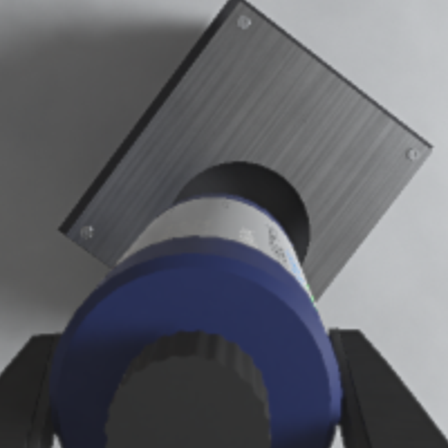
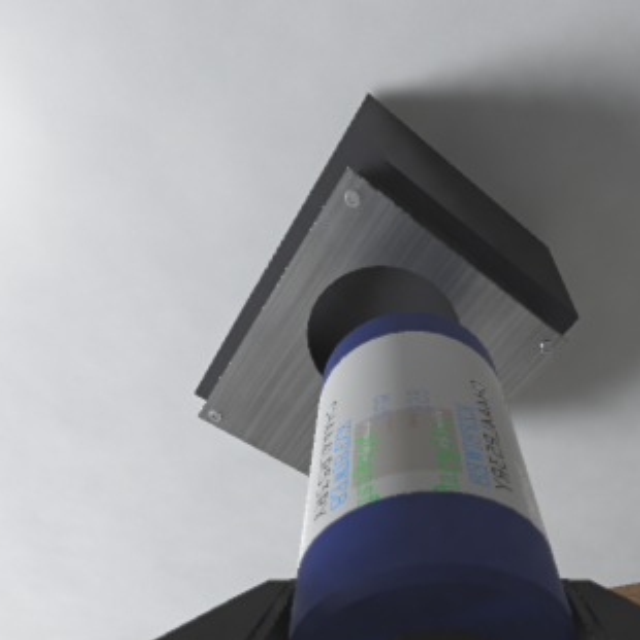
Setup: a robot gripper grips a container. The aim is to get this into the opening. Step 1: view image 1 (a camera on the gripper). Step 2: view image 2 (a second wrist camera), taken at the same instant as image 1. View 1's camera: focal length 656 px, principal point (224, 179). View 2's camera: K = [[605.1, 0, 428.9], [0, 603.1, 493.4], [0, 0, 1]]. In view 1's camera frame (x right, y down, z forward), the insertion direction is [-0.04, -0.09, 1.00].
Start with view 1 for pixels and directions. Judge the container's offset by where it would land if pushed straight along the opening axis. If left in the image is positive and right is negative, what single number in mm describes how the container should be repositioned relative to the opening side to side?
-9.9 mm
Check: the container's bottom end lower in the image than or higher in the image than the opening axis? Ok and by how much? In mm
5.3 mm lower
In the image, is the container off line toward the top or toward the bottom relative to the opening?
Toward the bottom
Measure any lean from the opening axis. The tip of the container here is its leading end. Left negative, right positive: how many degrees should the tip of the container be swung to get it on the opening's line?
-4°
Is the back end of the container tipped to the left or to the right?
left
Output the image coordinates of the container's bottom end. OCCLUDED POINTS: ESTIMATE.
(215, 272)
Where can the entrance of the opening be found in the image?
(238, 233)
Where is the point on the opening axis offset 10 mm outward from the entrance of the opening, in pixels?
(240, 238)
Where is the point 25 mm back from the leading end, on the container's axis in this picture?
(211, 293)
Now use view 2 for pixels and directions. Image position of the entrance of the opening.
(384, 343)
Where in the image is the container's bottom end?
(410, 391)
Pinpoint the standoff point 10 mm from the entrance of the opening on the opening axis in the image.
(383, 357)
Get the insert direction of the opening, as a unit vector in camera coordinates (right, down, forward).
[0.00, -0.65, 0.76]
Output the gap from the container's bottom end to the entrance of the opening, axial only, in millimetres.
41.2
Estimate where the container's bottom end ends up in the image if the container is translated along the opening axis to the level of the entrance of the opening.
(413, 329)
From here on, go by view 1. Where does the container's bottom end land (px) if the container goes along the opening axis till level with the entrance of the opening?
(212, 247)
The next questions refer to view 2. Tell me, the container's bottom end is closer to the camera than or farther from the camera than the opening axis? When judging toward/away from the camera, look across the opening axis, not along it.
Closer
